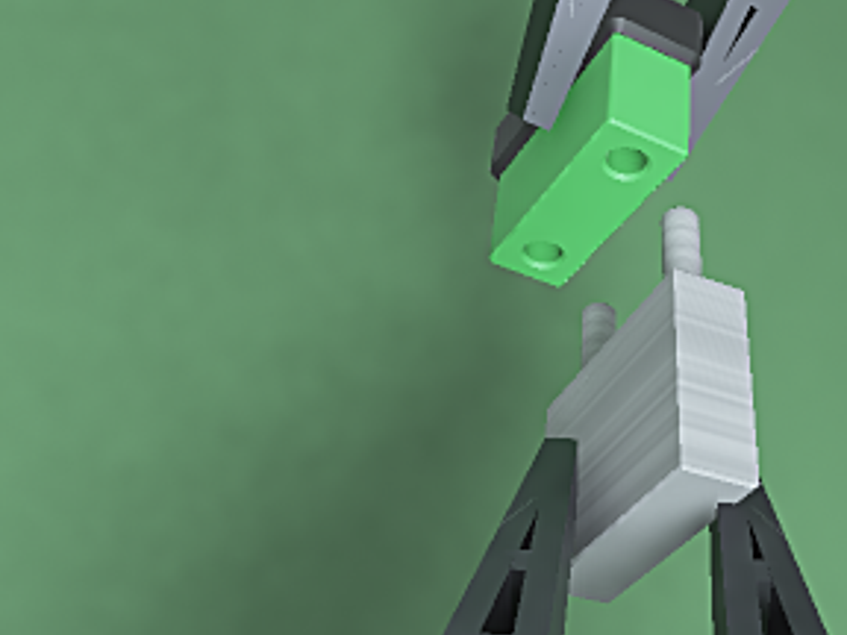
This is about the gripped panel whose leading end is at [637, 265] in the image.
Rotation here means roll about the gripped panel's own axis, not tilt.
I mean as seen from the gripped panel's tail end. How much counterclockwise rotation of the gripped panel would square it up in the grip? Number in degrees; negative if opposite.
27.6
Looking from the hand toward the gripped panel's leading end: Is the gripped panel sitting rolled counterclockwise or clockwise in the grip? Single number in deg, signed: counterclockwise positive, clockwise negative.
-27.6
